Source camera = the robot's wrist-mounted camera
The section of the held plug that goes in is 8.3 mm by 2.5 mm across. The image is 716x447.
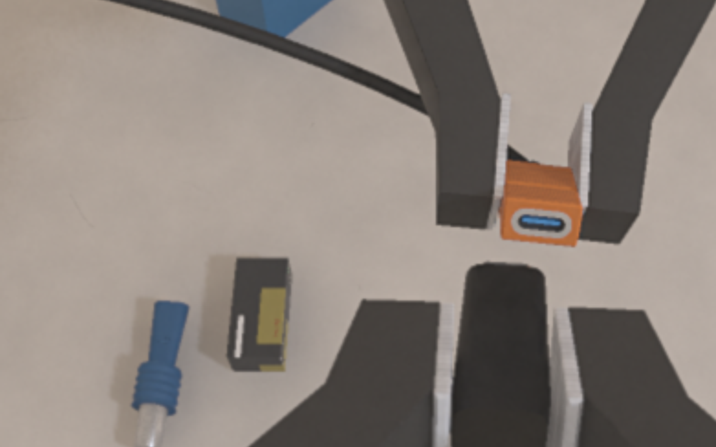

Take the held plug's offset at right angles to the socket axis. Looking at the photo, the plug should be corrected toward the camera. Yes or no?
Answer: No
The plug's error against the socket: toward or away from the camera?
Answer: Toward
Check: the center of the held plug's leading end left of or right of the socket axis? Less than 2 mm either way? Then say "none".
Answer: left
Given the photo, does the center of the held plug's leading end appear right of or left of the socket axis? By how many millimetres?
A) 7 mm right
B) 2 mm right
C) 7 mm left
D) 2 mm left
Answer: C
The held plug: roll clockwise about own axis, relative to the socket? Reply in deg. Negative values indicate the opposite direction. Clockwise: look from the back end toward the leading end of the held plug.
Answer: -4
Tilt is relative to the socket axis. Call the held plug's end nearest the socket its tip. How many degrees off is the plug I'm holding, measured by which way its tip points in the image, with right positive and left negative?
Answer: 2°
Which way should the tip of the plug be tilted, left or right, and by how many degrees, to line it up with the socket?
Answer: Left, 2 degrees
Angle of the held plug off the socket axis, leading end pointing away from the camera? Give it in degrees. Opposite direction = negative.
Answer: 1
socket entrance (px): [541, 223]
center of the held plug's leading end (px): [505, 269]
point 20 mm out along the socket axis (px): [549, 269]
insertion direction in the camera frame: [0.03, -0.54, 0.84]
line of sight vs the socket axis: 22 degrees
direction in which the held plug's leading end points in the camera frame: [0.07, -0.53, 0.84]
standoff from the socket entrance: 21 mm
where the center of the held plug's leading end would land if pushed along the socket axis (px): [502, 220]
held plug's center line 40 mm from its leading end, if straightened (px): [514, 402]
